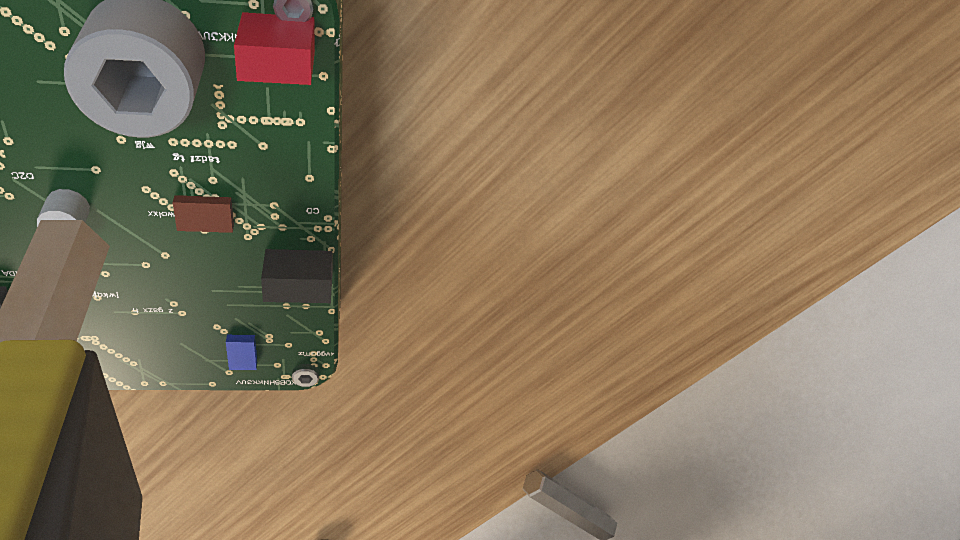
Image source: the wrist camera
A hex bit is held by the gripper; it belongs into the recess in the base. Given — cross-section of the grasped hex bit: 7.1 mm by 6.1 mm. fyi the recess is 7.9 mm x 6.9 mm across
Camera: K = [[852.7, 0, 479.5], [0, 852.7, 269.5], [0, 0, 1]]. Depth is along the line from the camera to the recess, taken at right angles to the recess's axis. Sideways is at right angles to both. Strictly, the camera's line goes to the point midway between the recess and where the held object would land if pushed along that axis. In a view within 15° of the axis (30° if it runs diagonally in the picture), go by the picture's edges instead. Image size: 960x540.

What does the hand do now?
It's lined up and straight, so slide it straight in.
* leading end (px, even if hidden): (70, 242)
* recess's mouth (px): (129, 87)
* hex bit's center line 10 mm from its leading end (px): (39, 320)
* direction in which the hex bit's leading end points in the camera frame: [-0.09, -0.68, 0.73]
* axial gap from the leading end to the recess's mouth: 27.9 mm
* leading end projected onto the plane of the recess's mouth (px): (133, 86)
